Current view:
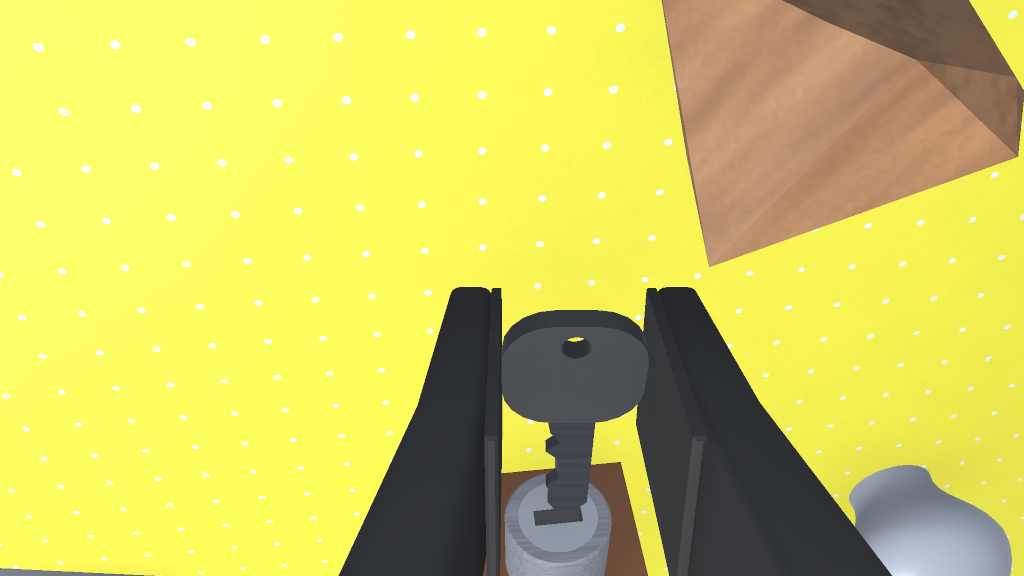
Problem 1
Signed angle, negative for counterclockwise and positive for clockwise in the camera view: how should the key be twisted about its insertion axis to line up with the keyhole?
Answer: -6.2°

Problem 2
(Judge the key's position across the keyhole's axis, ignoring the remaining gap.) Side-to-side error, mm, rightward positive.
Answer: 0.8 mm

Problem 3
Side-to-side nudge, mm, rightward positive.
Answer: -0.8 mm

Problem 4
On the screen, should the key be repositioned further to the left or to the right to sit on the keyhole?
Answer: It should be repositioned further to the left.
